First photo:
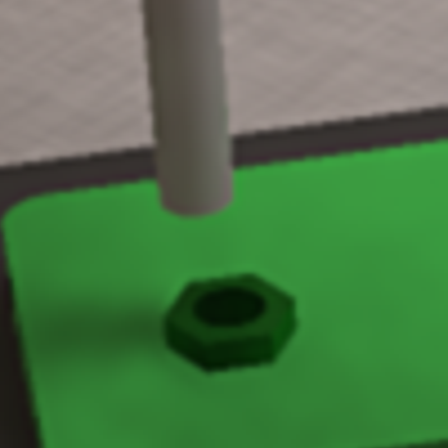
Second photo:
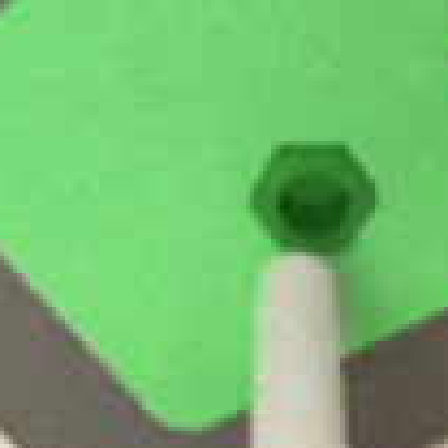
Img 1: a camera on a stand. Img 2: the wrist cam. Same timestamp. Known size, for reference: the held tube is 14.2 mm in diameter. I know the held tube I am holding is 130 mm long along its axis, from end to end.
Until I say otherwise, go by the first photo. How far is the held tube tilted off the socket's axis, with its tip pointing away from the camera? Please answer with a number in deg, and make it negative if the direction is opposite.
1
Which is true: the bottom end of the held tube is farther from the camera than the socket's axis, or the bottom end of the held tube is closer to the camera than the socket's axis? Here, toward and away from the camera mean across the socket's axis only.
farther
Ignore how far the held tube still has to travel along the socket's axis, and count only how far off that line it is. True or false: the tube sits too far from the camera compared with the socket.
True
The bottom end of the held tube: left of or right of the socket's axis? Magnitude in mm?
left, 4.8 mm
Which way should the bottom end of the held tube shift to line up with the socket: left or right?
right
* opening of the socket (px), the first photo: (229, 307)
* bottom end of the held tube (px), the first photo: (196, 197)
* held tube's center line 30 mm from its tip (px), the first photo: (185, 57)
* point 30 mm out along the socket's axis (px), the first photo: (220, 171)
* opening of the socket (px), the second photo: (313, 205)
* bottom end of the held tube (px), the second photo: (296, 286)
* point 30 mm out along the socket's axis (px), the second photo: (314, 277)
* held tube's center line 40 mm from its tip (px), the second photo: (298, 412)
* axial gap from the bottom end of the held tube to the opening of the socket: 21.3 mm
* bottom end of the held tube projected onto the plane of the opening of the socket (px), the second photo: (296, 235)
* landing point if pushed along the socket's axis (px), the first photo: (203, 292)
